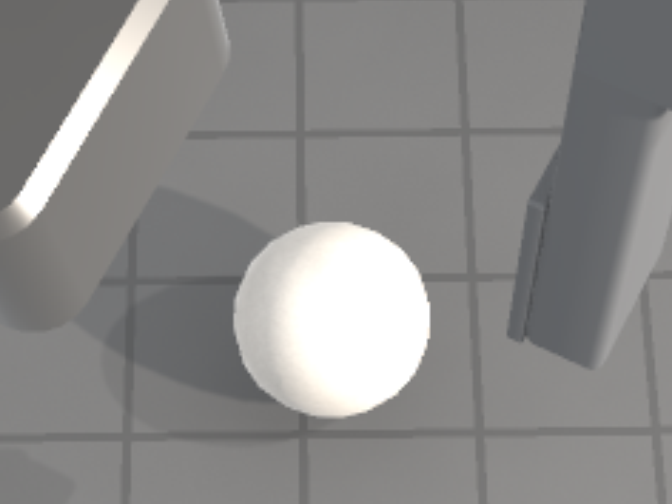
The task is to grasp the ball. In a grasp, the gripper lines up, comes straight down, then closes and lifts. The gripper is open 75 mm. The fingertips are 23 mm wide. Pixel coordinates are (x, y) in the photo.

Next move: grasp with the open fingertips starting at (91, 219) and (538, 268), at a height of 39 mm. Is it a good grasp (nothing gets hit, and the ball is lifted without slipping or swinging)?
No
